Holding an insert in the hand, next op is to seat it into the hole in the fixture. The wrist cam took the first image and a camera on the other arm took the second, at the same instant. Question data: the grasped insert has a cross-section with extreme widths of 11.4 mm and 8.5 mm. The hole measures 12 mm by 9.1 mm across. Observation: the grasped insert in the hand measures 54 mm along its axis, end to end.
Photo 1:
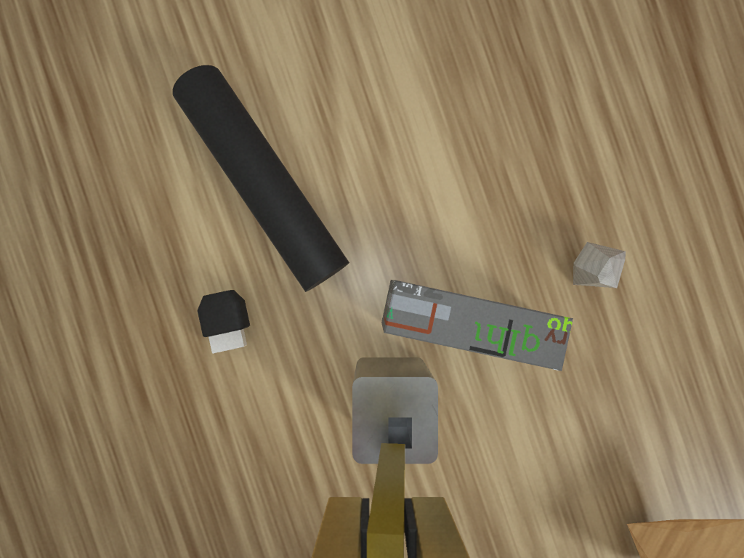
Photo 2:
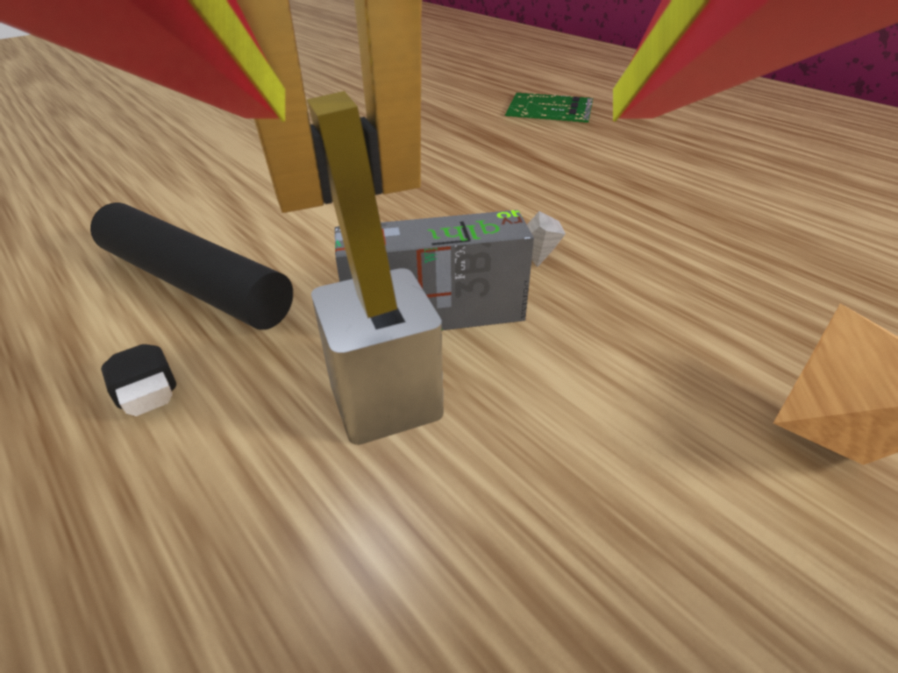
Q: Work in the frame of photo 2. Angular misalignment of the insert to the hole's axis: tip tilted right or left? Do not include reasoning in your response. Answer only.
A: Right
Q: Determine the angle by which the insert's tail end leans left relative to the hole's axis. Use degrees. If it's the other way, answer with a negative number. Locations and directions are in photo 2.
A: 5
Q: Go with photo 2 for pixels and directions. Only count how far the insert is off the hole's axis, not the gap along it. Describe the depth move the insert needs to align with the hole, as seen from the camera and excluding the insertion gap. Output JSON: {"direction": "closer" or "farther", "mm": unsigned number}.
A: {"direction": "farther", "mm": 7}
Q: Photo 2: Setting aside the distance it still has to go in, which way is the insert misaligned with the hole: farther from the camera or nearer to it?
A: Nearer
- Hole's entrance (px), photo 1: (400, 432)
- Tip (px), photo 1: (393, 459)
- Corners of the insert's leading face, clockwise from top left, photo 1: (381, 443), (404, 443), (404, 475), (381, 474)
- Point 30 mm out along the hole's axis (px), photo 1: (406, 468)
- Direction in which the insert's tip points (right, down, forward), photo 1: [0.08, 0.01, 1.00]
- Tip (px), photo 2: (376, 301)
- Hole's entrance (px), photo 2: (384, 314)
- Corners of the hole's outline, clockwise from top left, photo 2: (364, 306), (393, 299), (405, 322), (375, 329)
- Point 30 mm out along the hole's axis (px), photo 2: (375, 224)
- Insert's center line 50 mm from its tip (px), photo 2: (335, 121)
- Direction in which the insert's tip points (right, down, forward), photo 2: [0.09, 0.74, 0.67]
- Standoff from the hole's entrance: 10 mm
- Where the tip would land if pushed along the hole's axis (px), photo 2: (380, 328)
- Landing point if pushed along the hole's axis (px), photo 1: (391, 448)
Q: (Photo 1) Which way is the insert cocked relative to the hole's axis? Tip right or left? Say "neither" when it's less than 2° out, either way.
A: Right
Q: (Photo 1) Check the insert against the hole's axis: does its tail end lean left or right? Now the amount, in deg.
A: Left, 5°
